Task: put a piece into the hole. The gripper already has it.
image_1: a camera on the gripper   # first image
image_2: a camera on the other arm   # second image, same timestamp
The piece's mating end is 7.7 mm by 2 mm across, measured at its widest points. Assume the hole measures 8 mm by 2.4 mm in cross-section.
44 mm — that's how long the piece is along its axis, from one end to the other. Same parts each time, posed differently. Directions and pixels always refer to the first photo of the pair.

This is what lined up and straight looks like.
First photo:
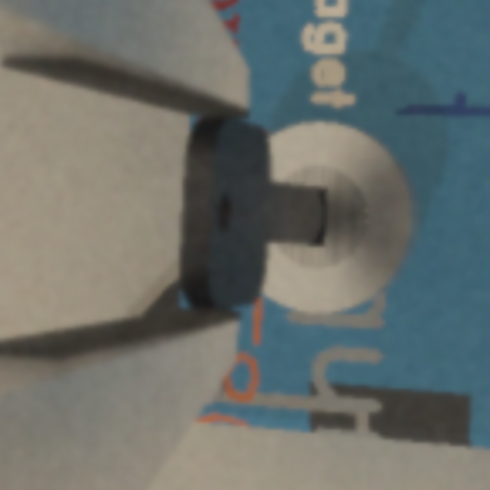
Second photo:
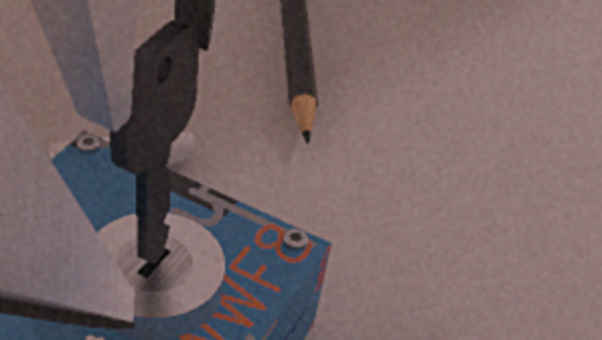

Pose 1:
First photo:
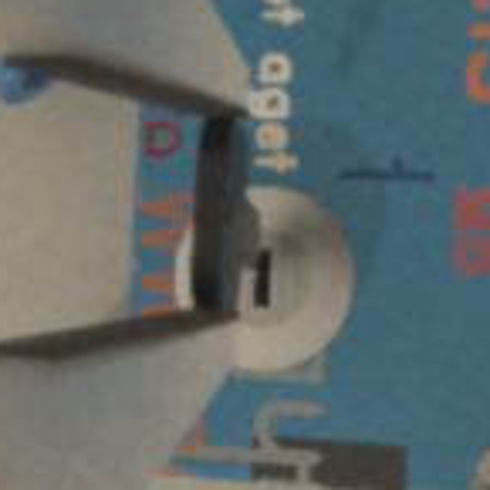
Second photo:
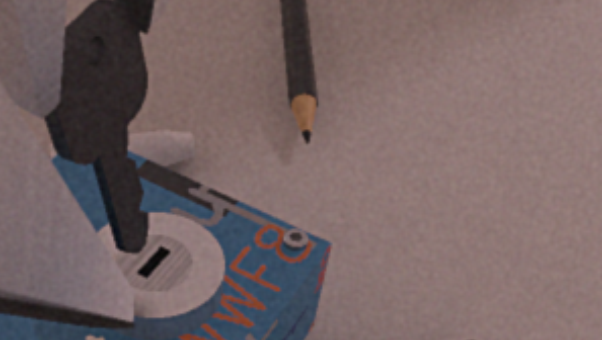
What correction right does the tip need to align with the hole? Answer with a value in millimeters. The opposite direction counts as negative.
-0.4
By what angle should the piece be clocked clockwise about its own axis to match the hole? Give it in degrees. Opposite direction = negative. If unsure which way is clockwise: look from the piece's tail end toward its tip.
0
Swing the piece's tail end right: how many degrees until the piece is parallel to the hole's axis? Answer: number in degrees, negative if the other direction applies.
-7
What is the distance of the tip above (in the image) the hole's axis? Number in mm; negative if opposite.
4.7
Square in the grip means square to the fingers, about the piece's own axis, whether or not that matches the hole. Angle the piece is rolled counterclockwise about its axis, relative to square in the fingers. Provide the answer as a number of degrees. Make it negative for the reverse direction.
0

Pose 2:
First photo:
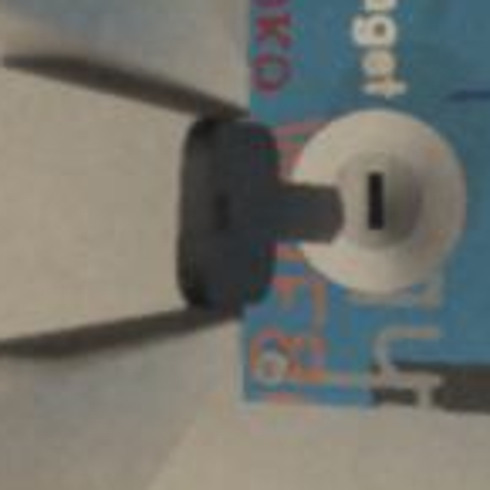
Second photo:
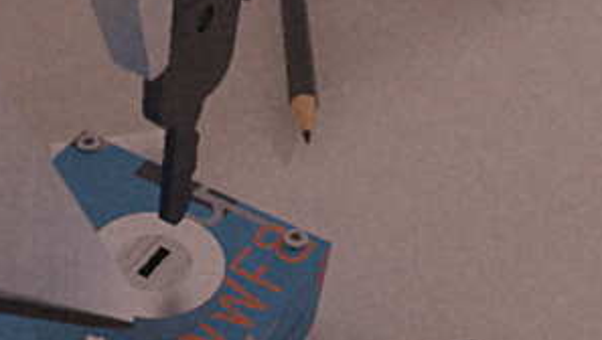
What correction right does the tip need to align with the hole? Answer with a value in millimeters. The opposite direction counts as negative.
2.7
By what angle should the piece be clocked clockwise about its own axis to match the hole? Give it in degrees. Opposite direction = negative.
-2
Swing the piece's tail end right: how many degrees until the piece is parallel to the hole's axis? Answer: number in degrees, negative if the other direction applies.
3
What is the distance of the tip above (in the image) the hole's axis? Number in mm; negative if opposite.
-2.3
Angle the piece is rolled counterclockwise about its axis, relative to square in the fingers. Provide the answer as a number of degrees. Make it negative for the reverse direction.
0

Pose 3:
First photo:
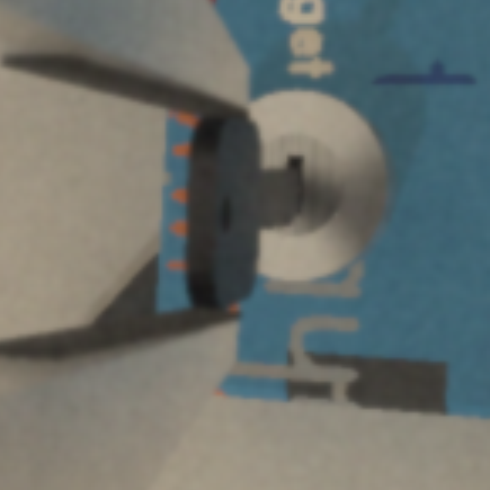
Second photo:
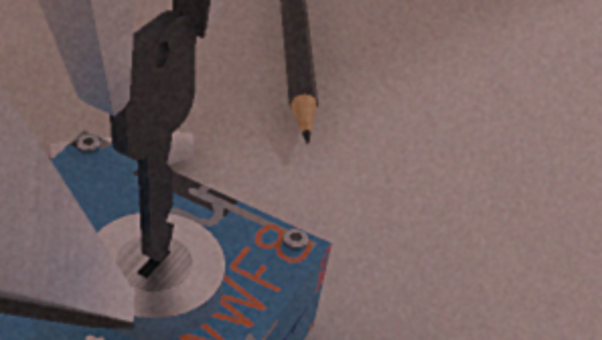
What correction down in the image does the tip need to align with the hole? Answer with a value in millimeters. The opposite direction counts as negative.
-1.4
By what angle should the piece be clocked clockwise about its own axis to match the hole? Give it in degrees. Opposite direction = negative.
0
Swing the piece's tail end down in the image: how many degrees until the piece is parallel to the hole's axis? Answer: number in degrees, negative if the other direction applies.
-4
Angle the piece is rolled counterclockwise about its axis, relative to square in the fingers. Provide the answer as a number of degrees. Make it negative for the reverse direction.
0
